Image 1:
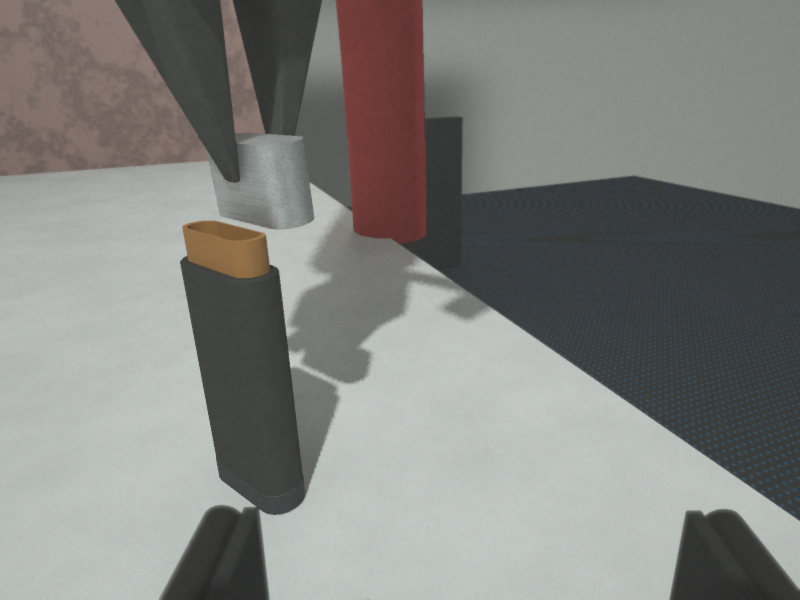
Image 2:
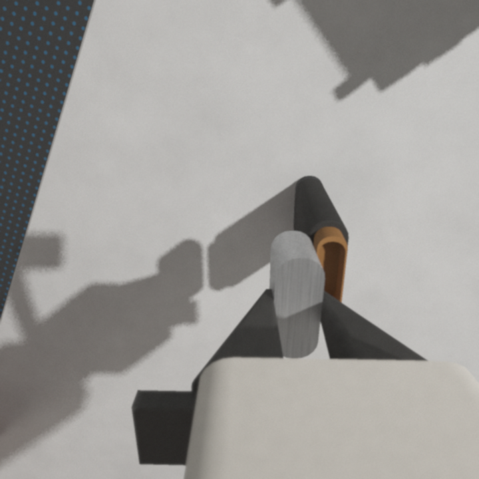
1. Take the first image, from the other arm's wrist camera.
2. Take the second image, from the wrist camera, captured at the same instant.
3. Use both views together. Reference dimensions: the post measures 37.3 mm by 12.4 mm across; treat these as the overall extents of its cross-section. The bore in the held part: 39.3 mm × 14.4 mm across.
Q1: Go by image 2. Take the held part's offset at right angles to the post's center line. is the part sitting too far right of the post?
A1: no
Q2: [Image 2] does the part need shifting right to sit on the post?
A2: yes
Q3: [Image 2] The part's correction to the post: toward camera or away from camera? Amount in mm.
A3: Away from camera, 4 mm.
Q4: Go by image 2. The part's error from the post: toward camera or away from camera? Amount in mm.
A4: Toward camera, 4 mm.
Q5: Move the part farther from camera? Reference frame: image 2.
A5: Yes
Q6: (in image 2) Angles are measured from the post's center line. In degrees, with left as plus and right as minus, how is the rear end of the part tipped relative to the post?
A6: -3°
